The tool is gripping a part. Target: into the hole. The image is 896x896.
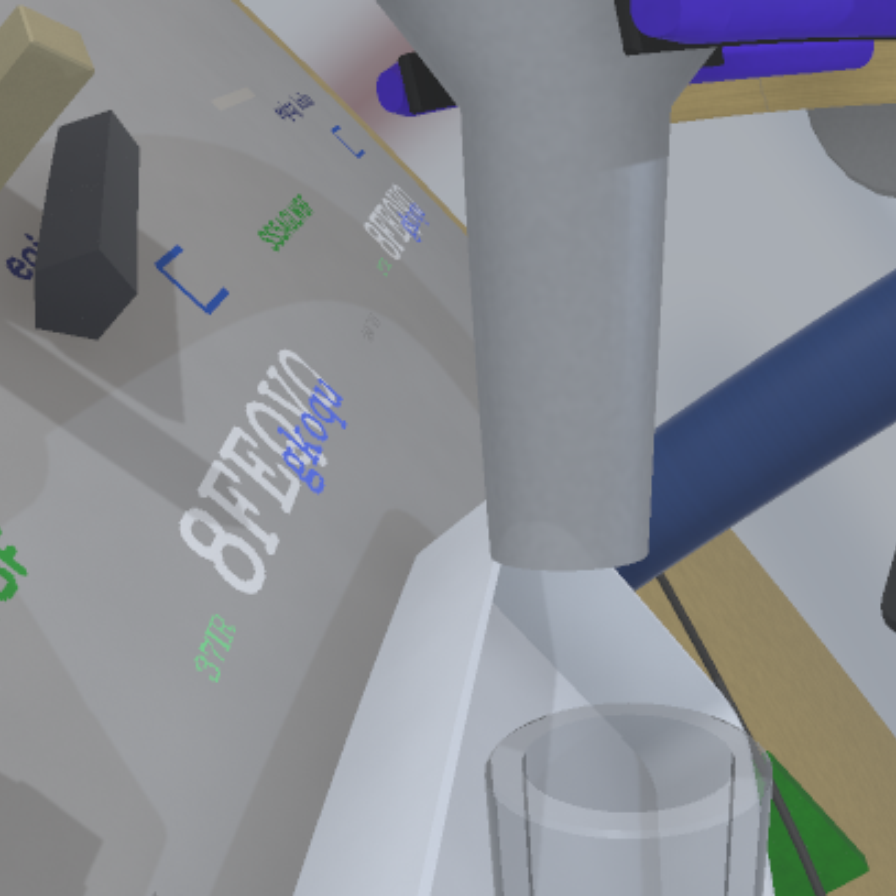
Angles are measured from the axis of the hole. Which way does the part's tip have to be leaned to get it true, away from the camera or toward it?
Away
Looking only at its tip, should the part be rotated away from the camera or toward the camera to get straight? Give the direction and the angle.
Away from the camera, 3°
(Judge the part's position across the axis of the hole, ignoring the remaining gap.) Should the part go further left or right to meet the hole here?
right
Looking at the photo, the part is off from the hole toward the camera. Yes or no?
Yes
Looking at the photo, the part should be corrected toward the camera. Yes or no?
No
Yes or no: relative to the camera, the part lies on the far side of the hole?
No
